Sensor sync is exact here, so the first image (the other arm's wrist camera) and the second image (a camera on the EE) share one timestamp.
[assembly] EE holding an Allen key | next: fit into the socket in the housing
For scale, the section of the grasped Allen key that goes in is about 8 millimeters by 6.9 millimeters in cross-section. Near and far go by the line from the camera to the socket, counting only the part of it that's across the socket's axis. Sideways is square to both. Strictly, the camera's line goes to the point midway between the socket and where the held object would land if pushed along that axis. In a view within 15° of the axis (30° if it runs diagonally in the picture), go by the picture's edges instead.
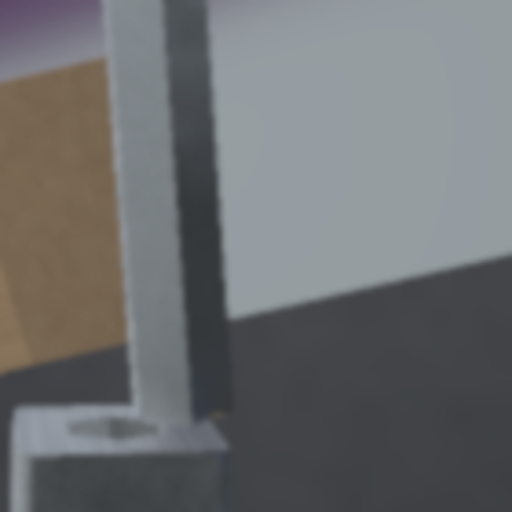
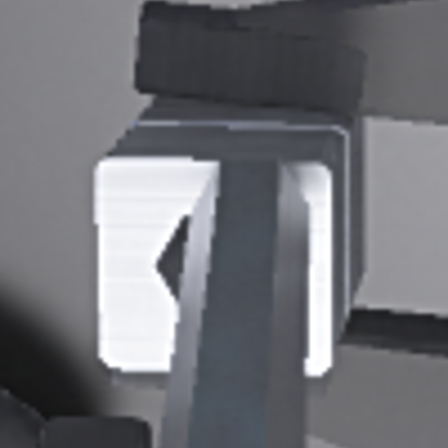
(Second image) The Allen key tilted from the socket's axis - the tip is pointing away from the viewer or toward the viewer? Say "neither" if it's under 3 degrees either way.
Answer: neither
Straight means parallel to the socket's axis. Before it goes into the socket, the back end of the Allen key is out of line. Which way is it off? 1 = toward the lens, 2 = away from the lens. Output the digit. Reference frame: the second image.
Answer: 2
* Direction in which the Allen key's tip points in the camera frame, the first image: [0.07, 0.99, 0.13]
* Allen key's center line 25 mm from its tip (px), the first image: (159, 74)
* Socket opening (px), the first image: (115, 427)
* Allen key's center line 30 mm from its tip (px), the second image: (237, 380)
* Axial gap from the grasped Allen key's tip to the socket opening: 1.7 mm
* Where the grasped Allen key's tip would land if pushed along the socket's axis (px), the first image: (183, 434)
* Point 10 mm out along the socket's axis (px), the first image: (116, 295)
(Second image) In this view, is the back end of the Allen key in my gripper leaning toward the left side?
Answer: No
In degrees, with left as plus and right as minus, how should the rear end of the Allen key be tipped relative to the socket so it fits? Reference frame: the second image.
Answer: +8°
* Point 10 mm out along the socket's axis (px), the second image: (191, 307)
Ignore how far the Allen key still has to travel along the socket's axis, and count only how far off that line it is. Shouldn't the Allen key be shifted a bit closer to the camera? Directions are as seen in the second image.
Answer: No
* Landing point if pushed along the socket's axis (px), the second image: (255, 199)
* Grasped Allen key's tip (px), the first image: (183, 411)
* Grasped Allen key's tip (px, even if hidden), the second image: (251, 206)
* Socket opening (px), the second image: (214, 267)
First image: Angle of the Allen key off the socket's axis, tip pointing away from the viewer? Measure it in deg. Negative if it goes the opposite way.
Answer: 7
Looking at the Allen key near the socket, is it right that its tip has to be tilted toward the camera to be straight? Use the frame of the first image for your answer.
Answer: Yes
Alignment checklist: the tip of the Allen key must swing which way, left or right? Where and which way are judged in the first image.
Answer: left
